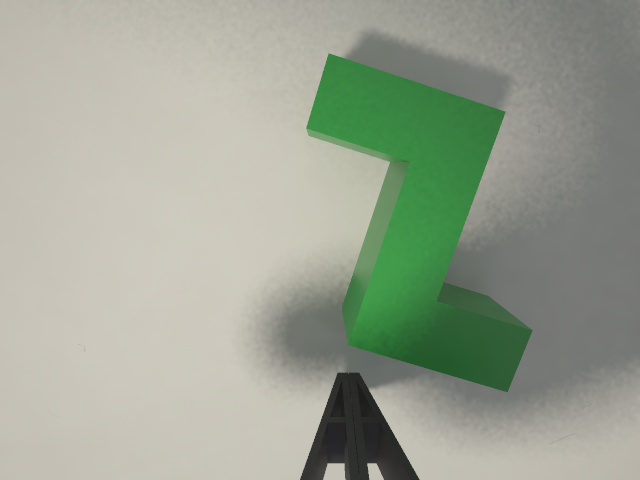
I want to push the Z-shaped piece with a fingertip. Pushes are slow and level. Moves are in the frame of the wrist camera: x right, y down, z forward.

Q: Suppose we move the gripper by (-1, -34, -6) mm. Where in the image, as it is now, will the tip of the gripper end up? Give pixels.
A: (345, 288)

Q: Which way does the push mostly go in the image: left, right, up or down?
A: up

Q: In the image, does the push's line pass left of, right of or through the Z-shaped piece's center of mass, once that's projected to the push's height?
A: Left of it

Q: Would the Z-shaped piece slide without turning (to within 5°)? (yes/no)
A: no
